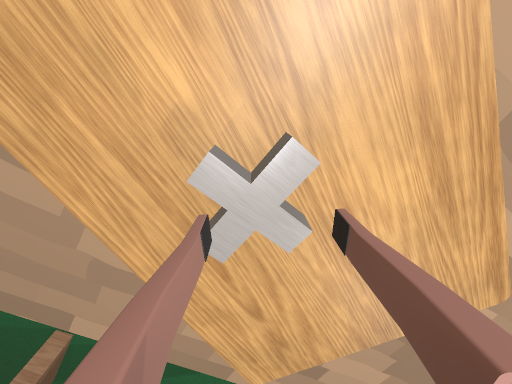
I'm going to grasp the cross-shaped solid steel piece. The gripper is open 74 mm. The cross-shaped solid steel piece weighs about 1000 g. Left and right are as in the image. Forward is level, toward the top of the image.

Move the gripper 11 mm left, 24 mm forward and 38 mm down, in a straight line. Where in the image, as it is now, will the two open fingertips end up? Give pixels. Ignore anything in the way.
(202, 171) and (303, 167)

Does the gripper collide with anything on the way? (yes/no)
yes

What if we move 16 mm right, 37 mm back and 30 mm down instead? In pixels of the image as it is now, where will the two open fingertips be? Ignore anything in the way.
(241, 246) and (332, 241)
